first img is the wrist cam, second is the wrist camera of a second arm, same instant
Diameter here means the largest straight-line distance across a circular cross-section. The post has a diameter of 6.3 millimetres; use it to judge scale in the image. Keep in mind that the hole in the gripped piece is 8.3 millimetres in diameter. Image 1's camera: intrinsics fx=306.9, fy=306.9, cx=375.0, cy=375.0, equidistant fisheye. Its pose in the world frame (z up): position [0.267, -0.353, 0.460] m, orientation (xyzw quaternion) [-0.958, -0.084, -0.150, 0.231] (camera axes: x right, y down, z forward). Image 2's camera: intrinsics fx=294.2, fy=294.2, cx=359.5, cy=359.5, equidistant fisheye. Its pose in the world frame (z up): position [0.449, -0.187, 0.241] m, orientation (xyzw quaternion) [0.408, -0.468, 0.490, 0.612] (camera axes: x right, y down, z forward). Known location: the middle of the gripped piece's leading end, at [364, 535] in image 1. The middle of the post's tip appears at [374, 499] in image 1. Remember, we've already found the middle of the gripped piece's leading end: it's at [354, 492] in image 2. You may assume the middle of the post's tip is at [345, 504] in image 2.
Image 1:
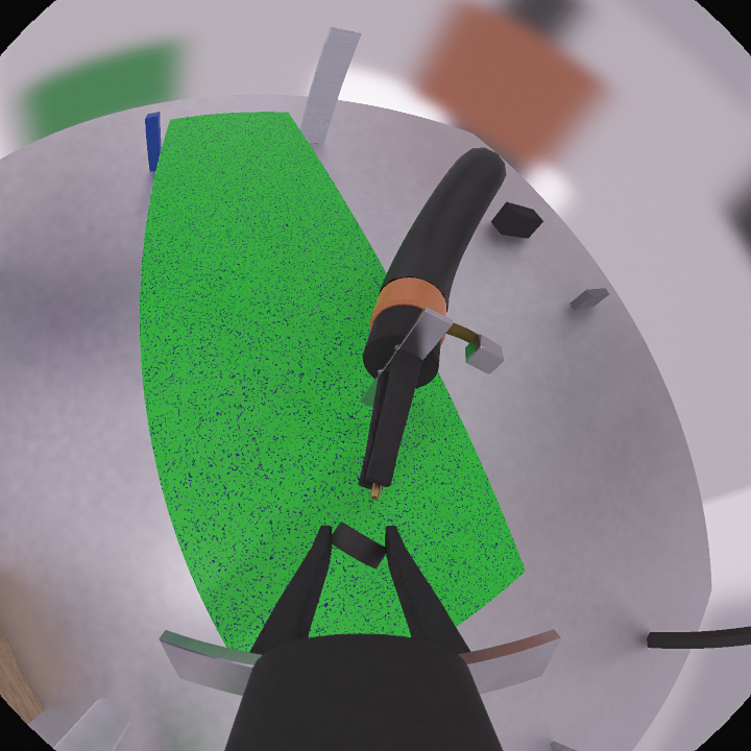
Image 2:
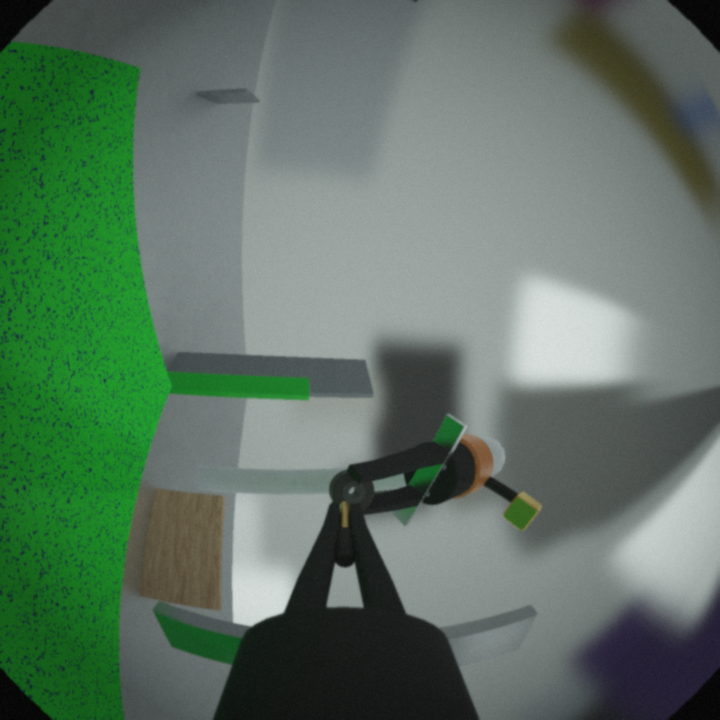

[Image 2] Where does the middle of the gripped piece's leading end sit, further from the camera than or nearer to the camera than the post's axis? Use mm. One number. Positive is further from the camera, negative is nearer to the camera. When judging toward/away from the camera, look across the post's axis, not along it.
3.2
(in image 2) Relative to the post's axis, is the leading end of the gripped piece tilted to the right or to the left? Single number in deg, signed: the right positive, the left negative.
16.9
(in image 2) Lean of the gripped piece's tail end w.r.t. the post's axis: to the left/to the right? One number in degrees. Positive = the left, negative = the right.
16.9
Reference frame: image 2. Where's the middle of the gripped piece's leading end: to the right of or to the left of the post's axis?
Right
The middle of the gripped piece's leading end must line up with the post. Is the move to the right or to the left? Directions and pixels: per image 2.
Left
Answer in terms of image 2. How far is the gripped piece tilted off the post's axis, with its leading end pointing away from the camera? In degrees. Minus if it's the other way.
-14.0
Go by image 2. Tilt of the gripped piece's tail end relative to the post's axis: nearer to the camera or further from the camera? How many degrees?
Further, 14.0 deg
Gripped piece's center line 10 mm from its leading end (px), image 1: [355, 549]
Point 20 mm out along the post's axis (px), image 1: [367, 528]
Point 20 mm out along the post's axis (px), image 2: [345, 492]
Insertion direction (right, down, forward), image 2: [0.04, -0.01, -1.00]
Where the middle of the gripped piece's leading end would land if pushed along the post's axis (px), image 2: [355, 509]
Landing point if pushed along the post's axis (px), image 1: [374, 495]
